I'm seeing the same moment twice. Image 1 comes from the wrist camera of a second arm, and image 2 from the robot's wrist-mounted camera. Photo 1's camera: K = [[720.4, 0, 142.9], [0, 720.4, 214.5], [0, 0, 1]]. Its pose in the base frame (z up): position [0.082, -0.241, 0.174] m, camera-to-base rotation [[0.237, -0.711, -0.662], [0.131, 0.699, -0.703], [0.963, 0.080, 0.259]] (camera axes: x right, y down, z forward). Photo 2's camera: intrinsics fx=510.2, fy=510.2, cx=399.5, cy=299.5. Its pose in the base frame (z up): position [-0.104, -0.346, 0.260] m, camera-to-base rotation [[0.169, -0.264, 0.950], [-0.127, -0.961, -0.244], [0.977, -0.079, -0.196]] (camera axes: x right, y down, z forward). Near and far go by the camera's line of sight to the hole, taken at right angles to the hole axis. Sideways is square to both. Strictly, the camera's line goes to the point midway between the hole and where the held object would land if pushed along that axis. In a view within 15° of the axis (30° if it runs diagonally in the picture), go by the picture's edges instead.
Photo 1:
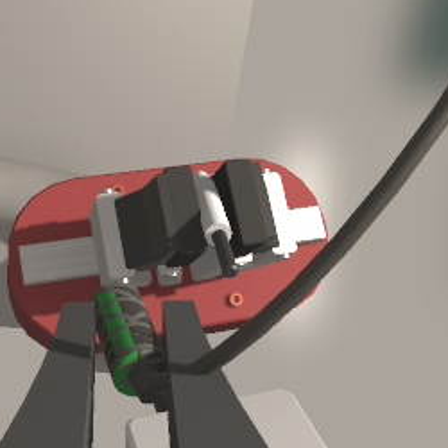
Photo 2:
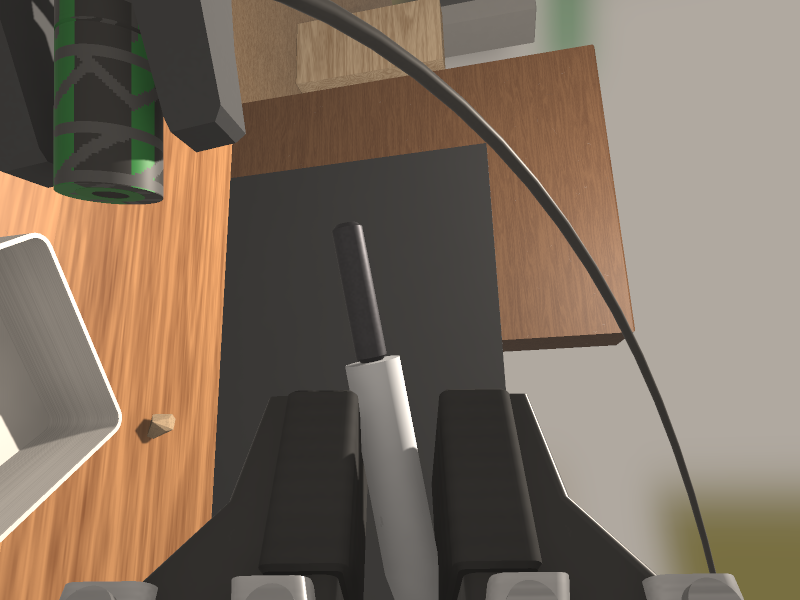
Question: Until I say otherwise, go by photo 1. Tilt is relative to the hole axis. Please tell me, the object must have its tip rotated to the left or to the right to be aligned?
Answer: To the right.
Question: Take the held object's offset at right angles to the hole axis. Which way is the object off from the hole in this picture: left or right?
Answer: right
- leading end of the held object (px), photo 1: (230, 272)
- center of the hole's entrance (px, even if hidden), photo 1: (115, 304)
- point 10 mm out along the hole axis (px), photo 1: (106, 280)
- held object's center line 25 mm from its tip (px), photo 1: (214, 221)
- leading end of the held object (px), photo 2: (346, 224)
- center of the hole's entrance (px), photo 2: (110, 194)
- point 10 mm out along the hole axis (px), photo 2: (110, 273)
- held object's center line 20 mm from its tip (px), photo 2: (375, 376)
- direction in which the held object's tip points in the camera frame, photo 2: [-0.19, -0.98, 0.02]
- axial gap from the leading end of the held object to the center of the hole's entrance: 3.9 mm
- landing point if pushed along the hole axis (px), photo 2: (345, 194)
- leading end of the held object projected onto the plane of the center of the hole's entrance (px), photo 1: (236, 281)
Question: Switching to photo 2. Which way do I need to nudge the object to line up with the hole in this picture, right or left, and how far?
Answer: Left, 28.7 mm
